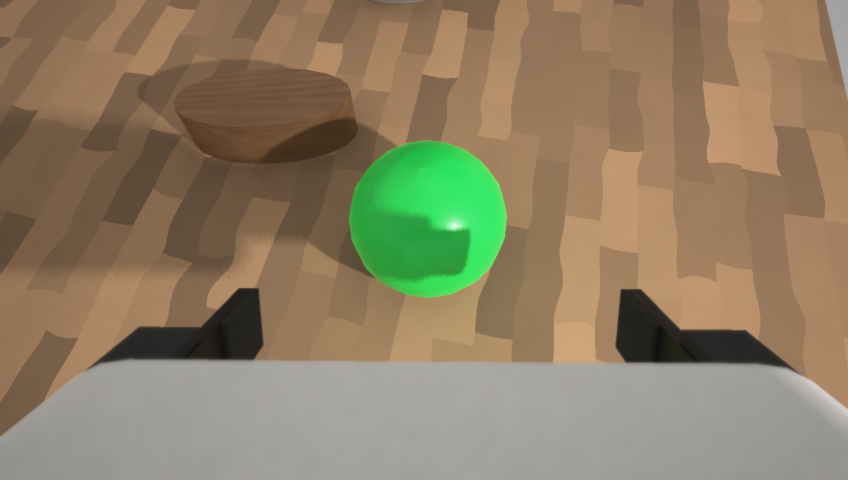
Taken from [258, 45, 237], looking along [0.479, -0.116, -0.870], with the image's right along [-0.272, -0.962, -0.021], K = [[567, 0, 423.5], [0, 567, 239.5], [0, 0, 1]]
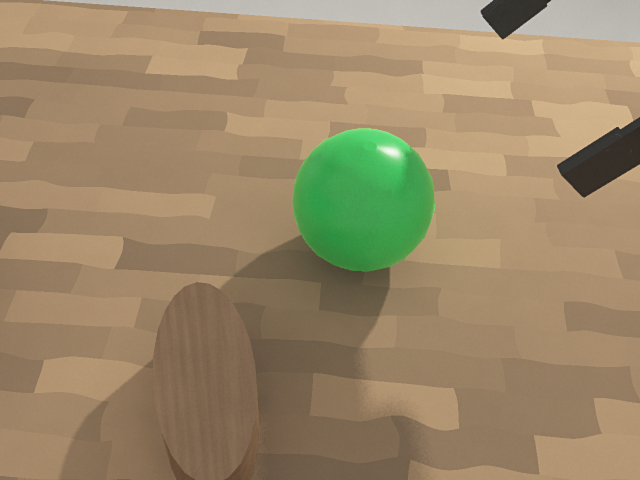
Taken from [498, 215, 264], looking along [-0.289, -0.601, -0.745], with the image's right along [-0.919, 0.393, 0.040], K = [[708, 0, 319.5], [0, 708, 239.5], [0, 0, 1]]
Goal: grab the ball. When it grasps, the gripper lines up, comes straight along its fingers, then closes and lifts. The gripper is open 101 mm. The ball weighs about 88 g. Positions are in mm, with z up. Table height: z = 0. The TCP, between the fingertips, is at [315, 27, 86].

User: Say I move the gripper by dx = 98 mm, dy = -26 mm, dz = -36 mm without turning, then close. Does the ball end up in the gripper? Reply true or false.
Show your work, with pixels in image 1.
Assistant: Open fingertips: [314, 126] and [550, 125]
Their height above the table: 50 mm
Way in: clear.
The fingers overlap it by 28 mm from their tips.
They meet a corner or a slope.
That's too steep for friction to hold.
Answer: false

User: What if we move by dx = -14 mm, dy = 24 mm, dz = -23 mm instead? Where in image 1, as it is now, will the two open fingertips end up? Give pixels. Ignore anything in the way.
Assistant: [210, 405] and [543, 408]

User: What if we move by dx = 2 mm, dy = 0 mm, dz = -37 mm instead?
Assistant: [289, 350] and [584, 352]

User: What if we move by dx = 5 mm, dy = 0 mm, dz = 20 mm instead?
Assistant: [237, 268] and [629, 269]

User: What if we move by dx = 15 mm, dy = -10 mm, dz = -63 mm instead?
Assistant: [323, 335] and [579, 336]

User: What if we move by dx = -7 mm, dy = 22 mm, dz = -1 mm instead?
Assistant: [189, 362] and [554, 364]

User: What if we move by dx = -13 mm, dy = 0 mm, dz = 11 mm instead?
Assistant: [256, 346] and [652, 348]

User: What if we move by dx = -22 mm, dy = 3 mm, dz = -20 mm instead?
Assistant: [280, 411] and [623, 414]

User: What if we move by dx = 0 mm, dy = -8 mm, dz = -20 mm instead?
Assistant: [304, 333] and [623, 335]
